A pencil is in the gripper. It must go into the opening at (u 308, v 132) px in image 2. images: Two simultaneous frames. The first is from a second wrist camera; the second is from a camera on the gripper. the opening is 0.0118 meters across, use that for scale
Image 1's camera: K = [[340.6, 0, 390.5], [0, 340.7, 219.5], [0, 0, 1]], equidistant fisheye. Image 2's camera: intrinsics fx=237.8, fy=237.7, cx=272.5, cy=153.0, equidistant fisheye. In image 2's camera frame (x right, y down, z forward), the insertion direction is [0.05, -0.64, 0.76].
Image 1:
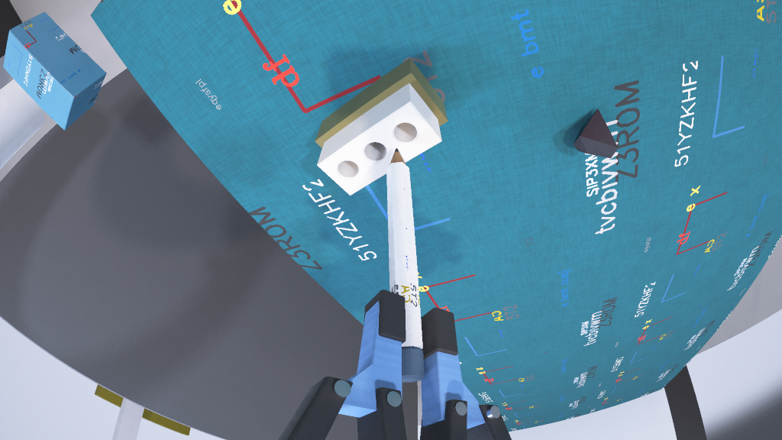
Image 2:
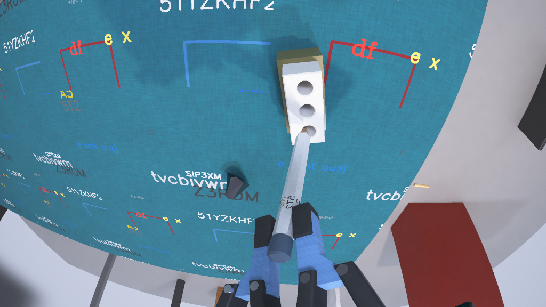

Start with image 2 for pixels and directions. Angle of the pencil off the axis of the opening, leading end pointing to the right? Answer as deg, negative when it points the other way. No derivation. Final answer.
9

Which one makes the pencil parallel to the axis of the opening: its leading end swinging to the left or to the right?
left

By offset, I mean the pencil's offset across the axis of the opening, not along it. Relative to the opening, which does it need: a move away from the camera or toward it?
away

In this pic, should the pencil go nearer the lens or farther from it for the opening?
Farther

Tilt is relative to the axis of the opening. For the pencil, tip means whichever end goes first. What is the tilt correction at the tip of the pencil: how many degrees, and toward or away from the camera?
3° toward the camera
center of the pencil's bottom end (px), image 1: (396, 149)
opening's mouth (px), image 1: (405, 133)
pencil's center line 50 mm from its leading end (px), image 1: (401, 231)
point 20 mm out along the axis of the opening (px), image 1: (405, 156)
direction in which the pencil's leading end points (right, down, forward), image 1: [-0.03, -0.81, 0.59]
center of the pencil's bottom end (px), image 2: (305, 127)
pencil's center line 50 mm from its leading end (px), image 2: (296, 170)
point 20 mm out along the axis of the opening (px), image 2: (310, 147)
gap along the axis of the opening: 4.1 mm
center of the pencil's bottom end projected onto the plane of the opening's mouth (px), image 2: (304, 124)
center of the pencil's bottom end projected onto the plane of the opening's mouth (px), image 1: (396, 144)
